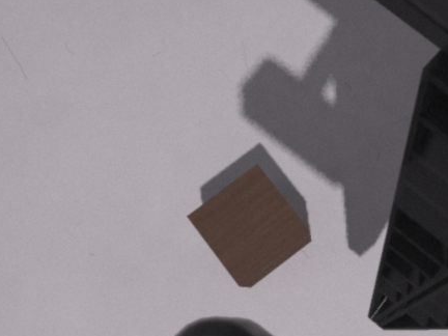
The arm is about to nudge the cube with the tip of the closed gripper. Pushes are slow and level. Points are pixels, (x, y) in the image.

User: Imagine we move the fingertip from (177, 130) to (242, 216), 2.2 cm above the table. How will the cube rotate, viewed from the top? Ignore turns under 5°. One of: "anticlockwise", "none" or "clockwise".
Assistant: none
